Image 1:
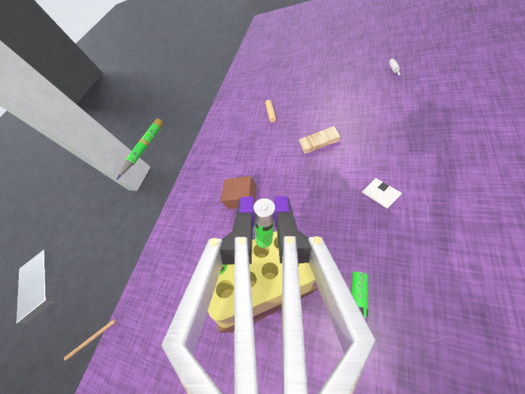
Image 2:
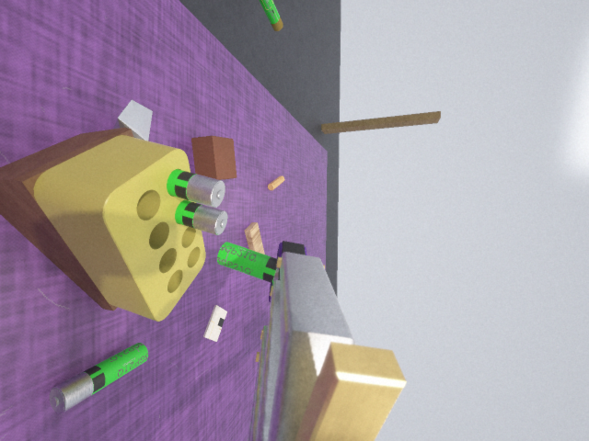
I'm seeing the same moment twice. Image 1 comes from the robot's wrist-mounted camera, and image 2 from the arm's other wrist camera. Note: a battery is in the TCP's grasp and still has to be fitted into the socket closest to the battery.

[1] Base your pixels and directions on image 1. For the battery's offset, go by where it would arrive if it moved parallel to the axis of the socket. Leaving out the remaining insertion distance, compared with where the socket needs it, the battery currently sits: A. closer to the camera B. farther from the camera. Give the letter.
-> A
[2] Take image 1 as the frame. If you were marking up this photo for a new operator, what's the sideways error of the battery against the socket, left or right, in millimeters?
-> Right, 2.7 mm
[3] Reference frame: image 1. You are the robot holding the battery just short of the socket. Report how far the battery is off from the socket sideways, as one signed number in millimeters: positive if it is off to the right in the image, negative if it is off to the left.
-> +2.7 mm
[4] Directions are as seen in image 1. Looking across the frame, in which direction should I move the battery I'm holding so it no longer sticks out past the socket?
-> To the left.
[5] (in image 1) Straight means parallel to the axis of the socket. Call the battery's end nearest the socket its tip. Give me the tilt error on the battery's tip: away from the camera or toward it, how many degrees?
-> Away from the camera, 2°
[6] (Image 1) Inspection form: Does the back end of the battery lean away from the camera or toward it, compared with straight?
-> The back end leans 2° toward the camera.
